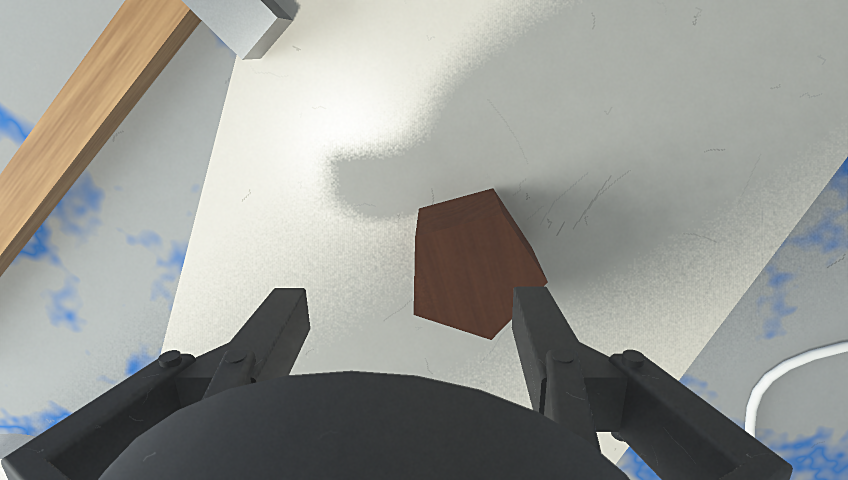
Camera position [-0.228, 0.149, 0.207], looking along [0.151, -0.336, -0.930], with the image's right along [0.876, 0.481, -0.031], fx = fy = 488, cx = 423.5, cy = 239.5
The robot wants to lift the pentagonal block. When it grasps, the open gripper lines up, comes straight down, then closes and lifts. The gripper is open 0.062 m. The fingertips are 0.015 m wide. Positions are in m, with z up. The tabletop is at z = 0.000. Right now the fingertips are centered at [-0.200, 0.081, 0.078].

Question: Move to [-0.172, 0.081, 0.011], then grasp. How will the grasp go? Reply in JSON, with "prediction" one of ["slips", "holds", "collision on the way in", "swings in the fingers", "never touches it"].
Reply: {"prediction": "holds"}

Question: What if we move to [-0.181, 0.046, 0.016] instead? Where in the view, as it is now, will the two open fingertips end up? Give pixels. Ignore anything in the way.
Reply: [350, 318] and [488, 318]

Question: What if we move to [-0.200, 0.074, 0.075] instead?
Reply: [302, 319] and [500, 318]
